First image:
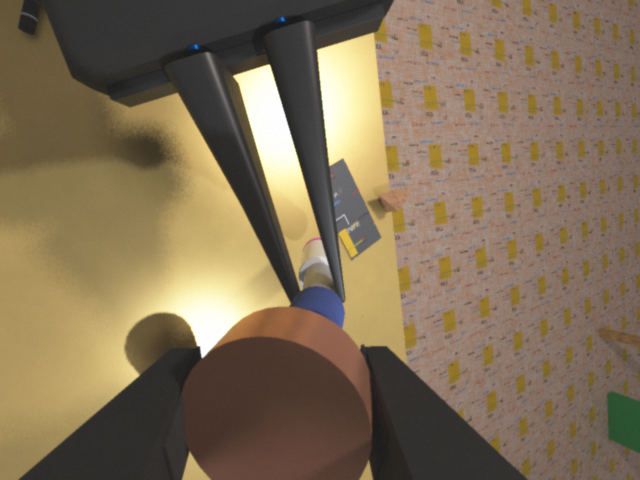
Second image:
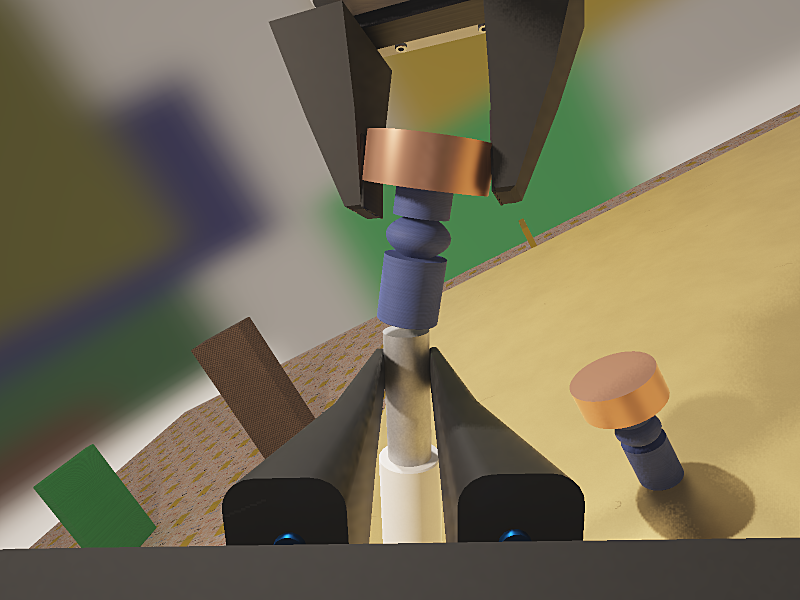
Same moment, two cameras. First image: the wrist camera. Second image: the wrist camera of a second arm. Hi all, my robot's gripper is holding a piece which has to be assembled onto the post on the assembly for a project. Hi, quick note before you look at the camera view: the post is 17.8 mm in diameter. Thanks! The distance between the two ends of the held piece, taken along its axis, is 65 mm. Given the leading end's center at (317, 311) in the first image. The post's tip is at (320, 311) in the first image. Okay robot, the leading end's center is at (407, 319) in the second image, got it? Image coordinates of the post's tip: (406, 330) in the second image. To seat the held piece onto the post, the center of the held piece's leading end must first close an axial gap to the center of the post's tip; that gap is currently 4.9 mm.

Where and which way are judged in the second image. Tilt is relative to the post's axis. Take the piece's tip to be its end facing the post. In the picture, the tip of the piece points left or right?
left

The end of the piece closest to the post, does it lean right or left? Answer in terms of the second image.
It leans left.

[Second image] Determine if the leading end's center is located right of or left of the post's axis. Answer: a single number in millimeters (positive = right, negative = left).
+0.6

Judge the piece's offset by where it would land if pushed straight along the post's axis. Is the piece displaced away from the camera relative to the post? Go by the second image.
No

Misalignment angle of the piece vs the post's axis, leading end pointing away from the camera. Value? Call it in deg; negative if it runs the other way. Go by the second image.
+2

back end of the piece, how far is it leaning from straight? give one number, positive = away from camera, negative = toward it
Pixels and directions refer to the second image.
-2°
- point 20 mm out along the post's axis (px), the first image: (320, 332)
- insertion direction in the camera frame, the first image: [-0.01, -0.17, 0.99]
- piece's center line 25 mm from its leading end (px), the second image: (416, 254)
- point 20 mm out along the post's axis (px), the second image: (404, 279)
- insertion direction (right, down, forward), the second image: [0.03, 0.97, 0.22]
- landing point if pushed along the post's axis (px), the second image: (407, 332)
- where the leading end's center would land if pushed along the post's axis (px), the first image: (317, 307)
